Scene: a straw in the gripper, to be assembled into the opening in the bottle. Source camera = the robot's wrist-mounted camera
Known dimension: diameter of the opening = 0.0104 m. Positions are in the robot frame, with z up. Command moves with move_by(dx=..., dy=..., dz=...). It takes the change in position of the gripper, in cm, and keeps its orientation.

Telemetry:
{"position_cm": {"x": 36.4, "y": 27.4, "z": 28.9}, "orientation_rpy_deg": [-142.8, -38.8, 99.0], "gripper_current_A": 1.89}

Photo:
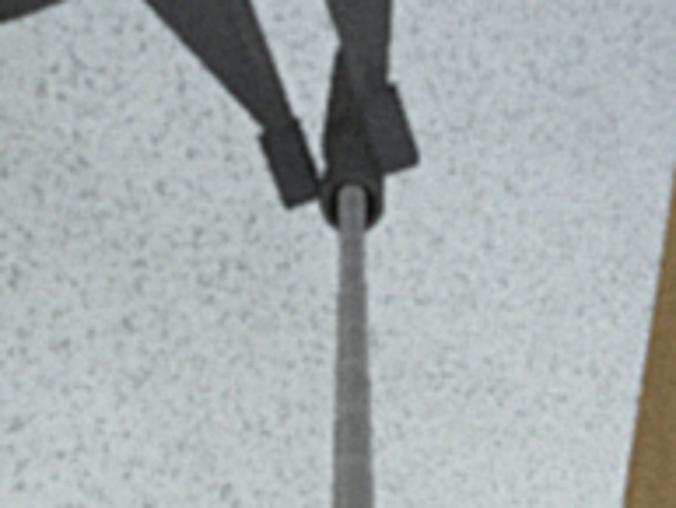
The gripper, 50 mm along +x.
move_by(dx=5.0, dy=0.0, dz=0.0)
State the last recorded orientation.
[-142.8, -38.8, 99.0]
